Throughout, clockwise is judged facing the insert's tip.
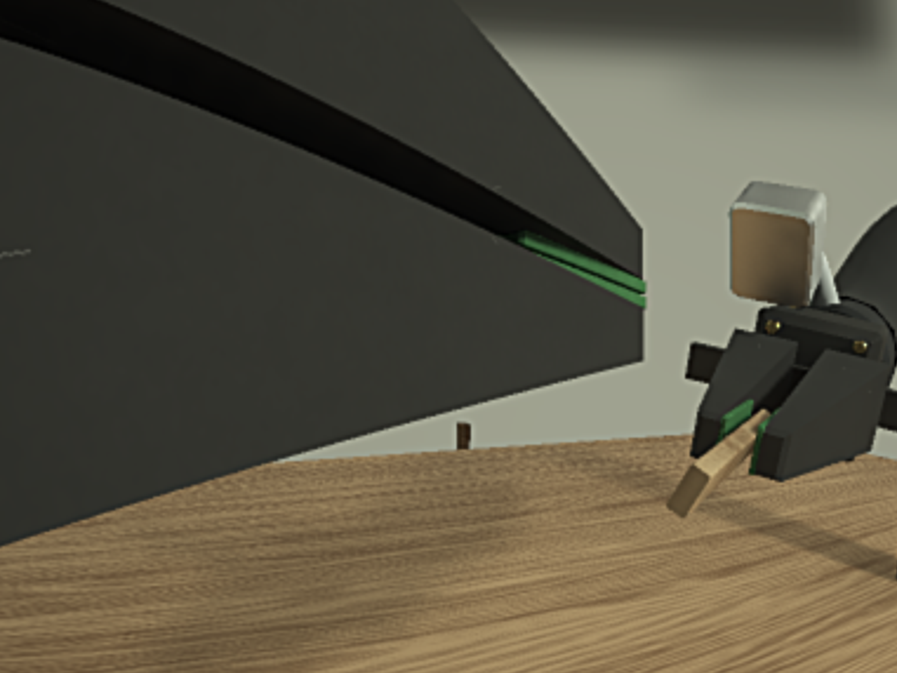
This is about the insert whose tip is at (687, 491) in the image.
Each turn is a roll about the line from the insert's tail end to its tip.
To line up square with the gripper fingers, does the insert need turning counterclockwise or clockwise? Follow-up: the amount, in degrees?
counterclockwise, 20°
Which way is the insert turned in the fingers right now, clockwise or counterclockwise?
clockwise
